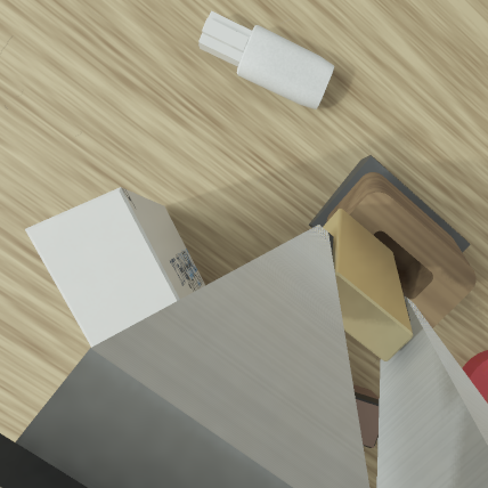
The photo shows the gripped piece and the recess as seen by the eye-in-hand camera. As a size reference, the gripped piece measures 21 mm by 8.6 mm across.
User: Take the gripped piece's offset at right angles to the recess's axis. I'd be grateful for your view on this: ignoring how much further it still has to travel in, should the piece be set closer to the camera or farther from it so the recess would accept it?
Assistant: farther
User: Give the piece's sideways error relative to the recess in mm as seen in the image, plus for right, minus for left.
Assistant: -10.1 mm
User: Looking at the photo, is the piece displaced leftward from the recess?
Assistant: Yes
